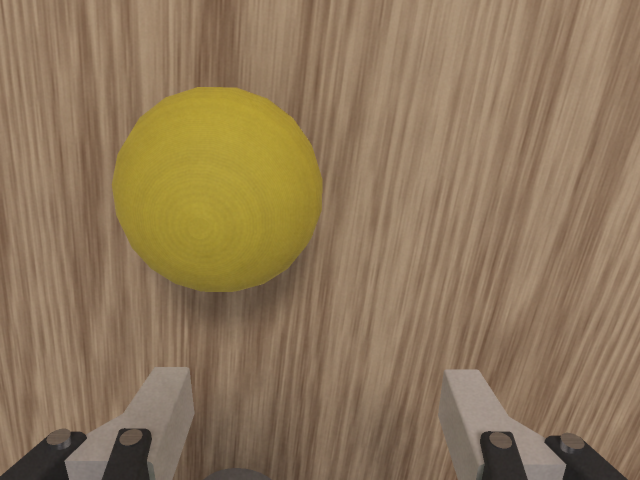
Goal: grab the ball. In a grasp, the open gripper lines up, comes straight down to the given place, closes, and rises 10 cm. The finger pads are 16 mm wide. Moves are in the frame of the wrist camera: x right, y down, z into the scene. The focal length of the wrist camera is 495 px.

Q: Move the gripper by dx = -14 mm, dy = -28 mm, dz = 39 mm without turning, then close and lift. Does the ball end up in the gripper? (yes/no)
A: no

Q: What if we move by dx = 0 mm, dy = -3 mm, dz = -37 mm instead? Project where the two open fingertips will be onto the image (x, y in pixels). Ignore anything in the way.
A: (142, 436) and (487, 439)
